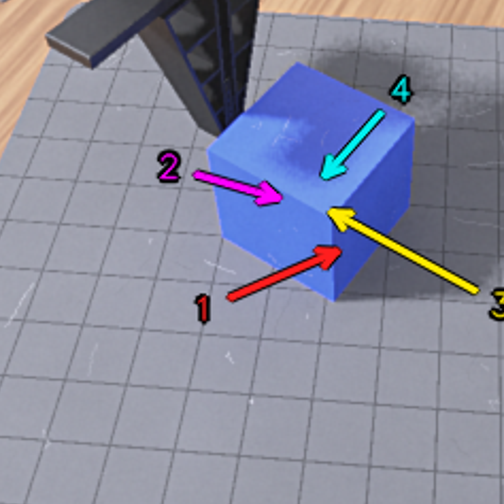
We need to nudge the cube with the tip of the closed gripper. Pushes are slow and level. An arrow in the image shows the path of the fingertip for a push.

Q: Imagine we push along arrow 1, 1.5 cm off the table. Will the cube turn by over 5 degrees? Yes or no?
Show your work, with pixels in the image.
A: The push goes from (230, 297) to (336, 251).
In the image, it goes mostly right.
The center of mass is at (315, 180). Projected to the push's height, it's at (316, 199).
The push's line passes below the center of mass.
Pushing right, below the center of mass, turns it counterclockwise.
Answer: Yes
